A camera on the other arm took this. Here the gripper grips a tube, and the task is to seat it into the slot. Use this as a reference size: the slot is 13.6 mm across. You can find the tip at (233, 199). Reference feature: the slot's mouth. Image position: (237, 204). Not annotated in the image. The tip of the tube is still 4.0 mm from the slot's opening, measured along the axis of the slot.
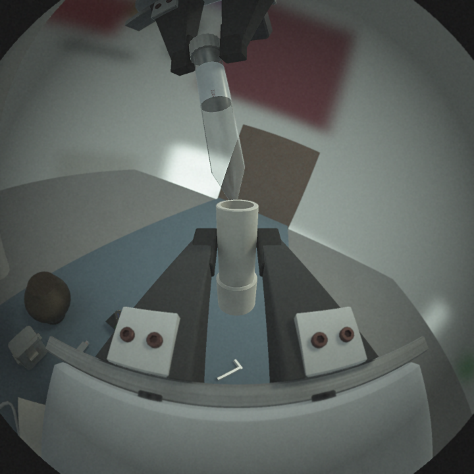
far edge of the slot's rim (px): (237, 200)
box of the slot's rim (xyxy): [220, 200, 253, 209]
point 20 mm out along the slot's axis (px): (237, 154)
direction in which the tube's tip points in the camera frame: [0.17, 0.97, 0.18]
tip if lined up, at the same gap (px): (237, 194)
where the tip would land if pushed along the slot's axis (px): (233, 210)
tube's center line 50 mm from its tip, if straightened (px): (234, 64)

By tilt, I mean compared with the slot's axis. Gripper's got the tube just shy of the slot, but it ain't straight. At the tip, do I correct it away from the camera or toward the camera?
Away

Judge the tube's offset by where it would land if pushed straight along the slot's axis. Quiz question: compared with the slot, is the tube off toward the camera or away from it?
Toward it

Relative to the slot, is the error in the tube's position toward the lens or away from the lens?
Toward the lens

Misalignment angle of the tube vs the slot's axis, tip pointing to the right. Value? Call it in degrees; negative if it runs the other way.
10

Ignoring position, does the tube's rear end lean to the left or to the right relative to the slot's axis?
left
